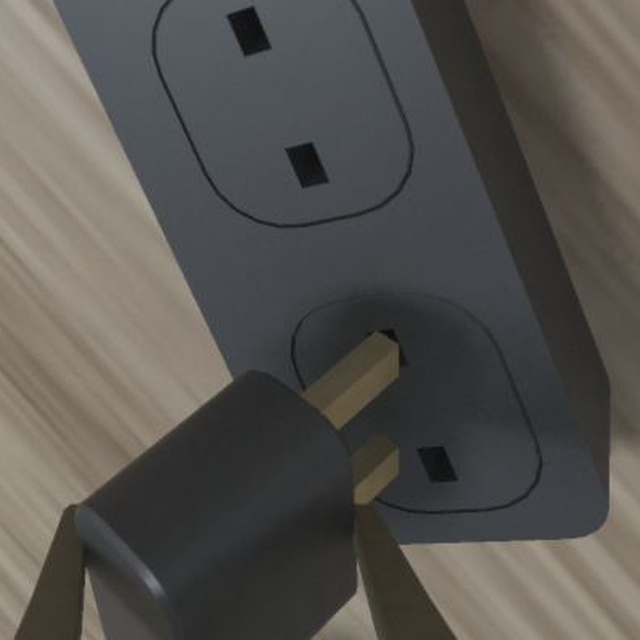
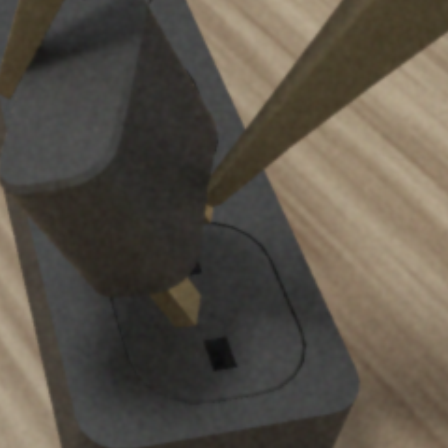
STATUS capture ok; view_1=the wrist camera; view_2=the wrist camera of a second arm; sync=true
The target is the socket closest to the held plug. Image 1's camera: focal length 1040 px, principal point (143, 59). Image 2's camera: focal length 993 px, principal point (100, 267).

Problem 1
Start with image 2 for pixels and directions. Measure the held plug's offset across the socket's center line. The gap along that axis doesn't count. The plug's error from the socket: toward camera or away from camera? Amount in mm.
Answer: Away from camera, 5.3 mm.

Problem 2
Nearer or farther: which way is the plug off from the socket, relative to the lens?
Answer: Farther

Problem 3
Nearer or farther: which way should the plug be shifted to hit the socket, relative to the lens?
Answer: Nearer

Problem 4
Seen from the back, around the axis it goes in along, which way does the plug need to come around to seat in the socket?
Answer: Counterclockwise

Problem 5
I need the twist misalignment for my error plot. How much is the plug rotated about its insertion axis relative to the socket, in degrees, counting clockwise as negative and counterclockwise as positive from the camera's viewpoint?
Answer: -25°

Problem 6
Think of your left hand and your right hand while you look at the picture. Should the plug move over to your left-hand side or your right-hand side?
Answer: It should move over to the right-hand side.

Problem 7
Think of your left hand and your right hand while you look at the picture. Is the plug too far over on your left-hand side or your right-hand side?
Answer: It's too far over on the left-hand side.

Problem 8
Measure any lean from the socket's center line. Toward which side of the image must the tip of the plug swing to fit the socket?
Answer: Left

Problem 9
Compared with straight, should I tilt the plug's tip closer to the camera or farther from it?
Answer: Closer to the camera.

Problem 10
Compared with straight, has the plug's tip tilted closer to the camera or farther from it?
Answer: Farther from the camera.

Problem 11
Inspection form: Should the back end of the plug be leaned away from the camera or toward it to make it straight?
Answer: The back end should be leaned 11° away from the camera.
